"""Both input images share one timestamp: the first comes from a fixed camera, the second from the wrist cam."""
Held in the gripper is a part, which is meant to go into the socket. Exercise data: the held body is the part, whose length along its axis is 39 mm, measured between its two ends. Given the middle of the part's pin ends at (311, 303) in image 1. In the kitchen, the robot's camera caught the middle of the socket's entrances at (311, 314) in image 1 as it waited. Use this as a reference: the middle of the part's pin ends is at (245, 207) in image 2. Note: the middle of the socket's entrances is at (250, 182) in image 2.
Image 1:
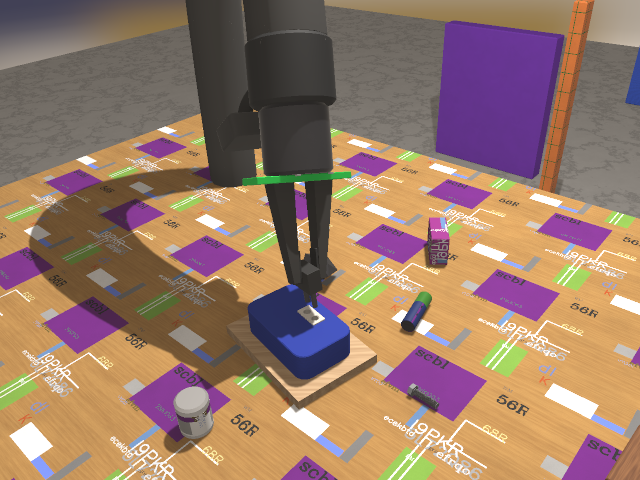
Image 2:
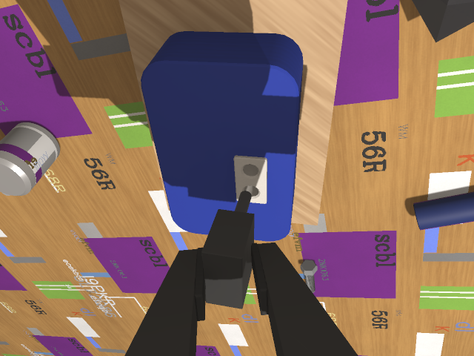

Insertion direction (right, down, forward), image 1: [0.04, 0.84, 0.54]
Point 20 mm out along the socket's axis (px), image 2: (242, 216)
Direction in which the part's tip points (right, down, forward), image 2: [0.21, -0.57, 0.80]
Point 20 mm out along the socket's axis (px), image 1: (309, 297)

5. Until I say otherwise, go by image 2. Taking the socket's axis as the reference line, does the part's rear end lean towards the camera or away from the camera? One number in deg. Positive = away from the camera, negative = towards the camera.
-7

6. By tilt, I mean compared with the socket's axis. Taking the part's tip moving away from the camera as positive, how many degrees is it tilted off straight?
7°

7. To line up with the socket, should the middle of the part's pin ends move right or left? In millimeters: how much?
0.3 mm left

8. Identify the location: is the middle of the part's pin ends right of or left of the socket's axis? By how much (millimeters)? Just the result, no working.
0.3 mm right
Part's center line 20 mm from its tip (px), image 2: (235, 241)

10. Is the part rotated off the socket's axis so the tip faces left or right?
Right

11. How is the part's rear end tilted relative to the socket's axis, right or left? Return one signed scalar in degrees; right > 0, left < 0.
-3
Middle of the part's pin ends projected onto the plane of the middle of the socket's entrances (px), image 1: (312, 315)
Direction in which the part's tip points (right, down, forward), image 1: [0.13, 0.87, 0.47]

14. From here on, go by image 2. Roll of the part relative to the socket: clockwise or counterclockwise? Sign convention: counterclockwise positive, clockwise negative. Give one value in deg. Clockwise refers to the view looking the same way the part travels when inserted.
-1
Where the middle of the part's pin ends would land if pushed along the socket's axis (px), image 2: (250, 184)
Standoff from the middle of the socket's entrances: 13.3 mm
